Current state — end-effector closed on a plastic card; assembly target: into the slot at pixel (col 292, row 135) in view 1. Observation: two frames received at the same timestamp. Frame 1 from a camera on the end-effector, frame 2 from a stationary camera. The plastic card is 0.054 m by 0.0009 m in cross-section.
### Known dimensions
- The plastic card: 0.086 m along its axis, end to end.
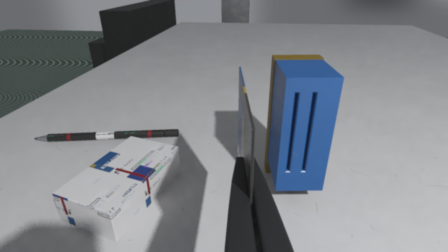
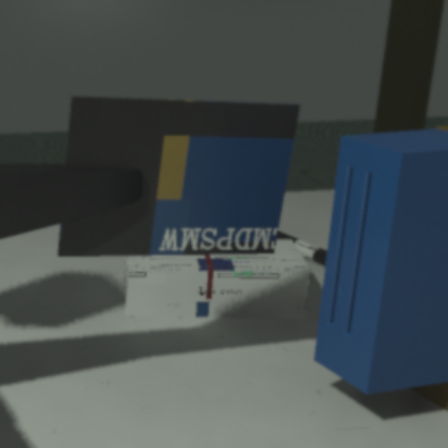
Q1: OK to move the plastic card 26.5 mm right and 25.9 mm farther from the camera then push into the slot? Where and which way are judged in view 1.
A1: Not yet. Tilt the plastic card's back end 5° farther from the camera, pivoting on its tip. Then make that move, and guide it straight in.
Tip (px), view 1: (239, 112)
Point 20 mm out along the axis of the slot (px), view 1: (299, 152)
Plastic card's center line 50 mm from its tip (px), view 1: (244, 153)
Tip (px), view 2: (286, 181)
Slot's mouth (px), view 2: (339, 248)
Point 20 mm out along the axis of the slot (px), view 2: (288, 254)
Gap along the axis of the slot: 2.4 mm
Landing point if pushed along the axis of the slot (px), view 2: (292, 180)
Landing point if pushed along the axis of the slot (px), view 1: (238, 111)
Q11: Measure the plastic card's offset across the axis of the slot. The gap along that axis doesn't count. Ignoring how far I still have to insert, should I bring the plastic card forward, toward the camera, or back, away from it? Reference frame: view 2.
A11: I should bring it forward.
